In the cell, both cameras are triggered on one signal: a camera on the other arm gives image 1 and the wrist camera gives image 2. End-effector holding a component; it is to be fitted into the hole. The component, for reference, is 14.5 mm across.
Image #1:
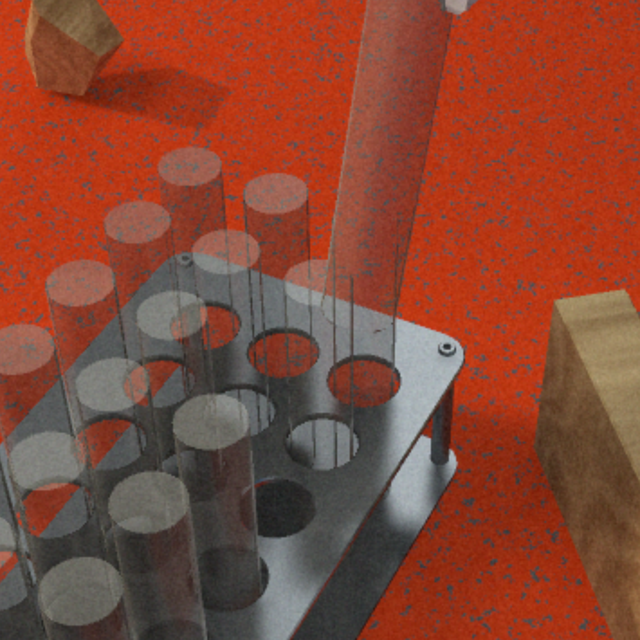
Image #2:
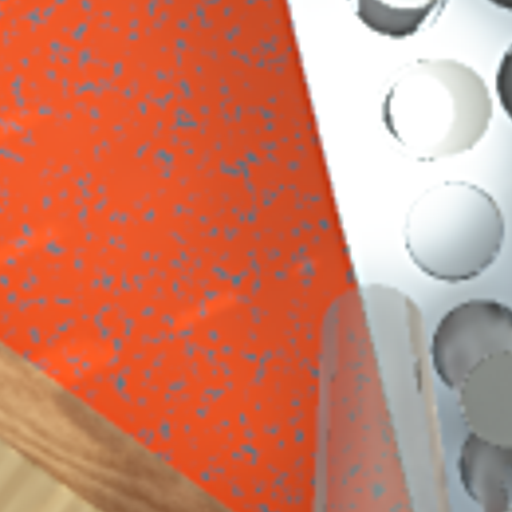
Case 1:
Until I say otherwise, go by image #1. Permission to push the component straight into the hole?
No. Tilt the component's back end 8° to the left and 10° nearer to the camera, pivoting on its tip. Move the component 17.7 mm to the left and 3.2 mm further from the camera. Then slide it straight in.
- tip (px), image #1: [357, 314]
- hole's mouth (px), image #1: [276, 506]
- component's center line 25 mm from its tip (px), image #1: [377, 198]
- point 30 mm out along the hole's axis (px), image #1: [271, 413]
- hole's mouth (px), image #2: [453, 231]
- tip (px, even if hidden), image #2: [373, 330]
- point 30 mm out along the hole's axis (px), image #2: [466, 245]
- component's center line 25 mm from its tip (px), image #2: [376, 403]
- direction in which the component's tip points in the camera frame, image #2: [-0.04, -0.35, 0.94]
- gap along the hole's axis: 60.0 mm
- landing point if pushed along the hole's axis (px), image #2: [368, 283]
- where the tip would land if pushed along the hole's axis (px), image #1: [356, 515]
